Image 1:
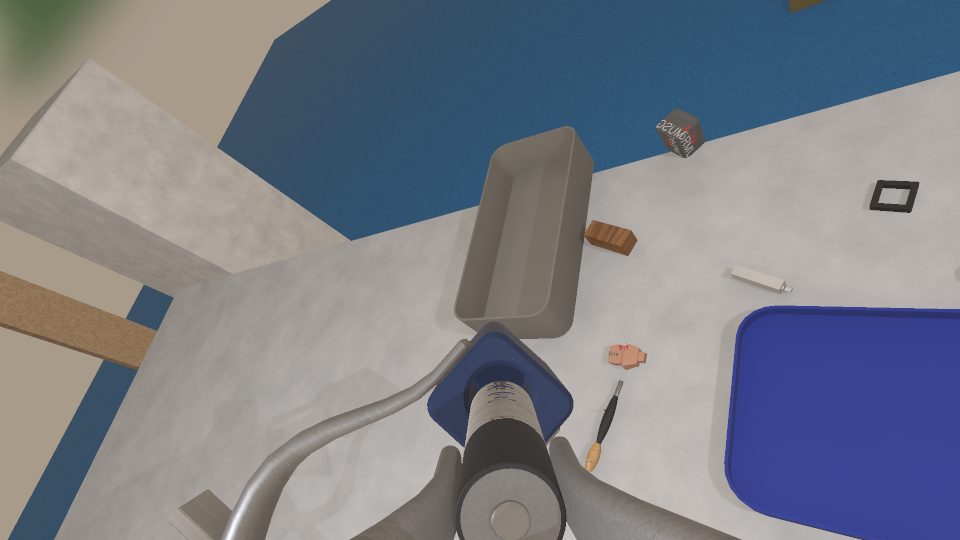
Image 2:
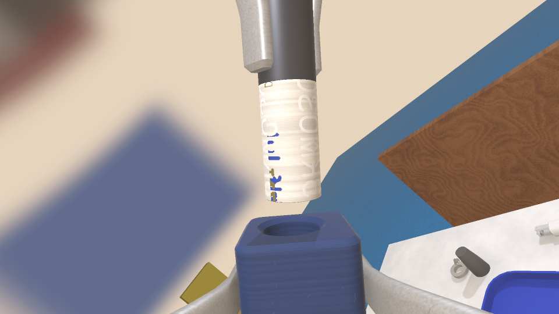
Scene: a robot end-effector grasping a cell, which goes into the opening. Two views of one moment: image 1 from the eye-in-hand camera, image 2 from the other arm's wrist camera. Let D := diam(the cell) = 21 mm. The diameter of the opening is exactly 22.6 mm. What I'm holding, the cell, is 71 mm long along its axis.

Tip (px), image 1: (502, 412)
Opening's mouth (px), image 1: (500, 397)
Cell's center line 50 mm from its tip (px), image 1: (507, 474)
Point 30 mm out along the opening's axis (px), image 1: (502, 419)
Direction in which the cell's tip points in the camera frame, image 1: [0.01, -0.01, 1.00]
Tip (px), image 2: (293, 196)
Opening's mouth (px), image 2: (291, 224)
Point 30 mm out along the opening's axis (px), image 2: (284, 147)
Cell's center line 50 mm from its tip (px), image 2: (286, 60)
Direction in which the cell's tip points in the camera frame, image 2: [0.06, 0.99, 0.09]
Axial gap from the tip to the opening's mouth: 11.2 mm
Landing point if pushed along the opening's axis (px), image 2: (295, 225)
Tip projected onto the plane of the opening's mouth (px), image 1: (501, 404)
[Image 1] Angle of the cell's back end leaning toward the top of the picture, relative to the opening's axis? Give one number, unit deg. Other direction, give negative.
-3
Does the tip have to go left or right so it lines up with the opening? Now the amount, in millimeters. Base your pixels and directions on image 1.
Left, 0.1 mm
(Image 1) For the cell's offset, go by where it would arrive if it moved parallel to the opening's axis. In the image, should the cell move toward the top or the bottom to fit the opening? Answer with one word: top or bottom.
top
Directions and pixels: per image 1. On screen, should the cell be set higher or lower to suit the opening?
higher
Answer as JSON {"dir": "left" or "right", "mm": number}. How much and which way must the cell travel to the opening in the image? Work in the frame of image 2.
{"dir": "left", "mm": 1.7}
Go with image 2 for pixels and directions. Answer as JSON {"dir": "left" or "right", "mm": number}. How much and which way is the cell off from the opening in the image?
{"dir": "right", "mm": 1.7}
